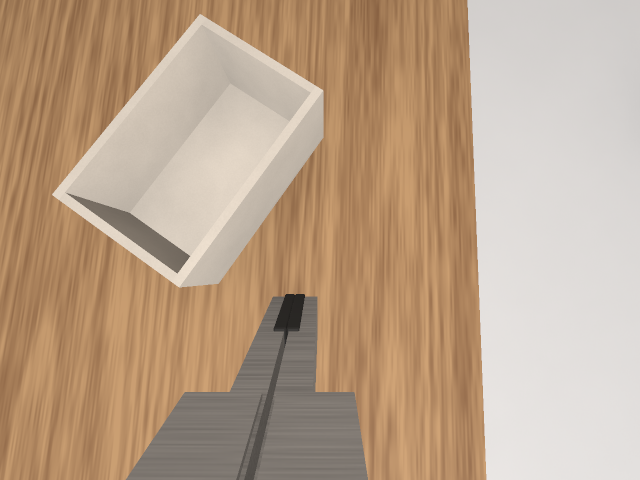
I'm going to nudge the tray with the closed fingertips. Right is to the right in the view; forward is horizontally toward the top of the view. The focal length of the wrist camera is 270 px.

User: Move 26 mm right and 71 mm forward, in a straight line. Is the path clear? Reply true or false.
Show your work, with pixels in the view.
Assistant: Path of the gripper's tip: (295, 312) to (344, 179)
Height above the table: 11 mm to 11 mm
Nothing is in the way.
Answer: true

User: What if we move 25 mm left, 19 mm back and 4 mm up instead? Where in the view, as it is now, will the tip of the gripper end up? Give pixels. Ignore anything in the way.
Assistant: (244, 352)
